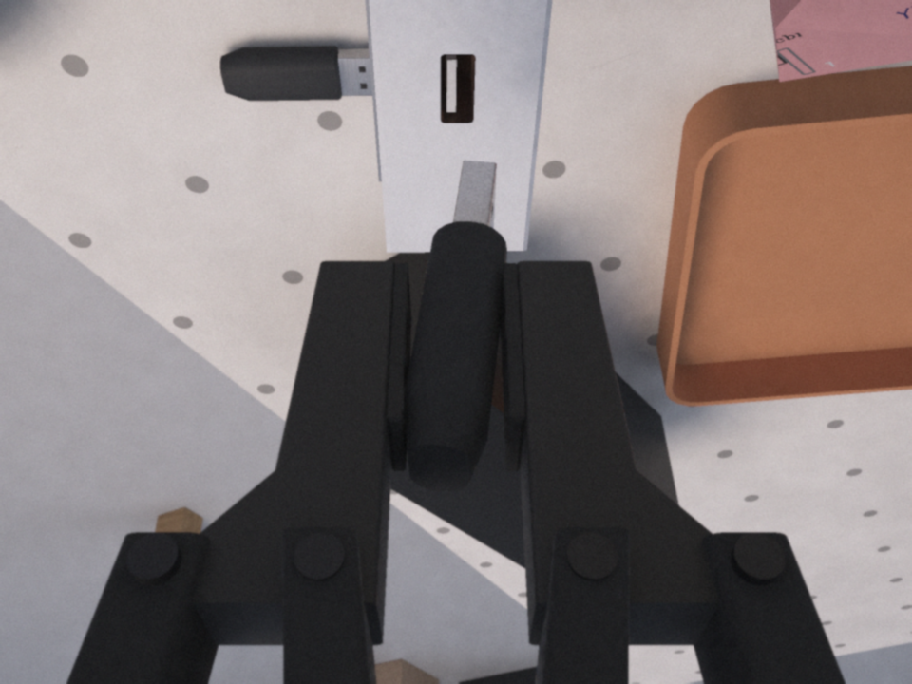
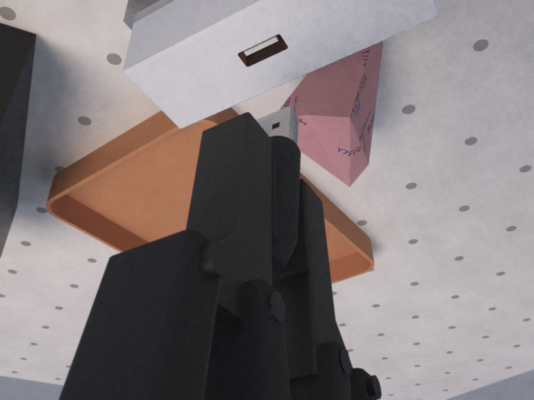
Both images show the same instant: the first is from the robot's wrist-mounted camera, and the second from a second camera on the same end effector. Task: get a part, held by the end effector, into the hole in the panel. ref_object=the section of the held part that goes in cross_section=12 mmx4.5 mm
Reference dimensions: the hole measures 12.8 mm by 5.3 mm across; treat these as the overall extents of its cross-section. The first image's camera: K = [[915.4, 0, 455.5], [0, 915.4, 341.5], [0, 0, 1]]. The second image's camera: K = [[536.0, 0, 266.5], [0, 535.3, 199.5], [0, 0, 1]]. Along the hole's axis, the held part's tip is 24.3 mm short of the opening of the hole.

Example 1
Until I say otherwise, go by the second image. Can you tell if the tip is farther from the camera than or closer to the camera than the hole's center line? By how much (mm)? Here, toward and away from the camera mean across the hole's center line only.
farther, 1.4 mm
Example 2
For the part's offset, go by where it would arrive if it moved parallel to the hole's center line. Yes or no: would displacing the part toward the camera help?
Yes
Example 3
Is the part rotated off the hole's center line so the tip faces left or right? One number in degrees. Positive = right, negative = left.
5
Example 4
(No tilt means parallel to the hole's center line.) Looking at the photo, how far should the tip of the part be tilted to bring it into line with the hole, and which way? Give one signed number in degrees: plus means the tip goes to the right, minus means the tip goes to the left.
-5°
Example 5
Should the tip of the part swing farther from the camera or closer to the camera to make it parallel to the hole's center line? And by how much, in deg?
closer, 7°
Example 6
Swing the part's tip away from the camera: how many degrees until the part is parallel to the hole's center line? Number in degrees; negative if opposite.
-7
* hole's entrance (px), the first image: [457, 90]
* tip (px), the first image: [479, 193]
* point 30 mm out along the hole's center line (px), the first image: [464, 229]
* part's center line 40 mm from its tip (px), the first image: [442, 446]
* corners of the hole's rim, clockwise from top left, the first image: [440, 54], [475, 53], [473, 123], [440, 123]
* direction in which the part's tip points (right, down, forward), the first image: [0.12, -0.79, 0.60]
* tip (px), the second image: [272, 121]
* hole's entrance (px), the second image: [262, 51]
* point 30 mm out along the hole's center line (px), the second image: [263, 134]
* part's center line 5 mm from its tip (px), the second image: [270, 134]
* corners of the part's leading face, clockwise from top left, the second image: [245, 123], [290, 104], [299, 118], [255, 136]
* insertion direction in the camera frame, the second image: [-0.01, -0.80, 0.60]
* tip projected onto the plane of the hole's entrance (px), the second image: [270, 55]
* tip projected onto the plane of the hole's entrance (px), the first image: [472, 83]
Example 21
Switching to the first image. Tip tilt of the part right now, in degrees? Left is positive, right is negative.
-8°
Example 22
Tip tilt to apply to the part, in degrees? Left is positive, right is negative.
+8°
